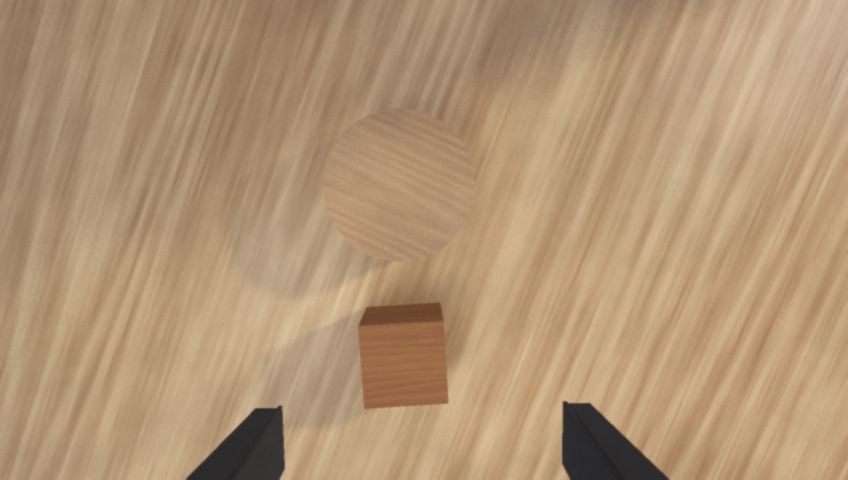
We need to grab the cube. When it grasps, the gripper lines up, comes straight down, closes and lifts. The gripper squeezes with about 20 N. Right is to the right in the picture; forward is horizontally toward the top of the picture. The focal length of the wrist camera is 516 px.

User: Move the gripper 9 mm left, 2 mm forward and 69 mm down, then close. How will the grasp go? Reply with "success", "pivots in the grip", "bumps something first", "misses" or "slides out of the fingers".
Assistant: misses

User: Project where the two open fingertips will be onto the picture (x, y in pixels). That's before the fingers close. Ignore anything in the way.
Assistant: (307, 346) and (488, 343)

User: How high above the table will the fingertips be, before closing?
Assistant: 44 mm
